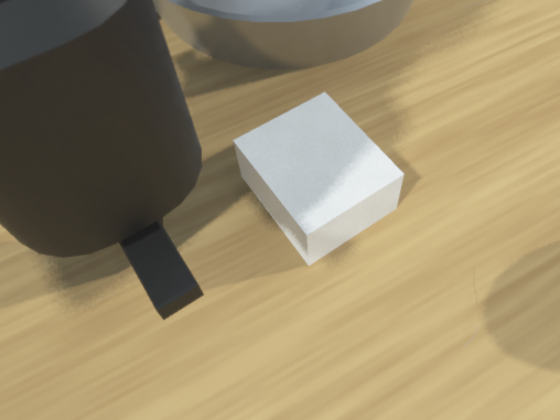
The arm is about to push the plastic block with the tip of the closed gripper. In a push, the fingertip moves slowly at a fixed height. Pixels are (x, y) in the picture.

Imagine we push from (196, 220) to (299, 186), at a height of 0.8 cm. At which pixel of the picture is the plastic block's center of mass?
(317, 175)

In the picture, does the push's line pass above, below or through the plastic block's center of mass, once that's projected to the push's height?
Through it

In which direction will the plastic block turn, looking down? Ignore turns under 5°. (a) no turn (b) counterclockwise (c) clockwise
a
